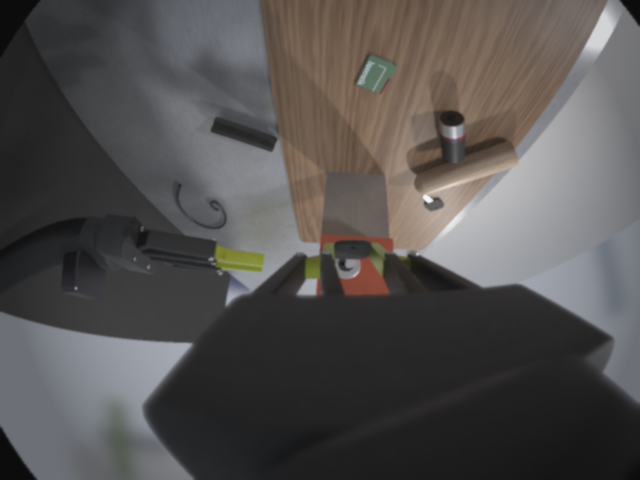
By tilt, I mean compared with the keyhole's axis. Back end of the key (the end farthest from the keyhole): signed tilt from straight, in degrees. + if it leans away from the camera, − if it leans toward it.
4°
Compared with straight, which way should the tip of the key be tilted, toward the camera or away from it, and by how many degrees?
Away from the camera, 4°
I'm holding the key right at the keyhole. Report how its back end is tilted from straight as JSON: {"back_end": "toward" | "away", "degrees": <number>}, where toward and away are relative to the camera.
{"back_end": "away", "degrees": 4}
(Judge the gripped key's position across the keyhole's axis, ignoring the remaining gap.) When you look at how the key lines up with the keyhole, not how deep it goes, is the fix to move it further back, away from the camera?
Yes
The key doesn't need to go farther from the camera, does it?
Yes, it does.
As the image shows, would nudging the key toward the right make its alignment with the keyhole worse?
Yes
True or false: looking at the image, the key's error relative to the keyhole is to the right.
True
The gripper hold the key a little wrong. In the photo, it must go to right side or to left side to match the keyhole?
Left side
